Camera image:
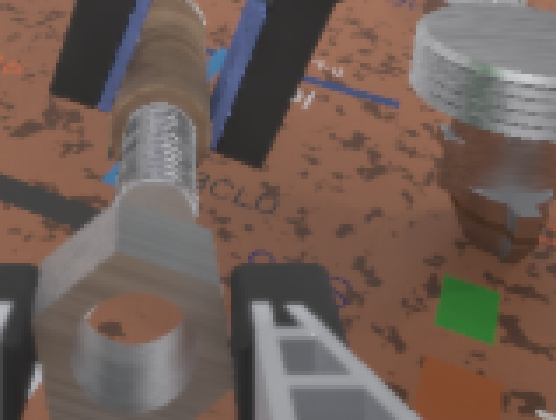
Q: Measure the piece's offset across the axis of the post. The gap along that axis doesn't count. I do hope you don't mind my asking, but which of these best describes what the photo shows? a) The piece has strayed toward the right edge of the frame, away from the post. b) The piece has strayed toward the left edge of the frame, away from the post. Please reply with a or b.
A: b

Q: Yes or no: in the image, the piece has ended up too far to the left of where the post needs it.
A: Yes

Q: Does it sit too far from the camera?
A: No.

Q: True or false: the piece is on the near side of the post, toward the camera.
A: True

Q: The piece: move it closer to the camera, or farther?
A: Farther
